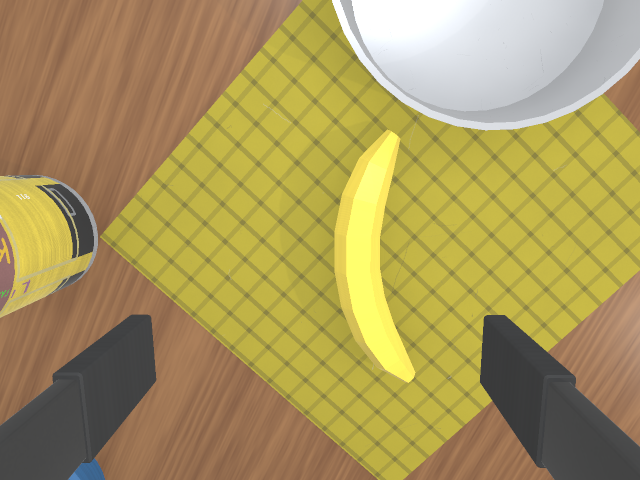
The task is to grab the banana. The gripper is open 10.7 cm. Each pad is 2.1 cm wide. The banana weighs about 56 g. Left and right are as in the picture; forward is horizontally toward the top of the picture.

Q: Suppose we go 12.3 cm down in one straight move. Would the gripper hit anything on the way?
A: No
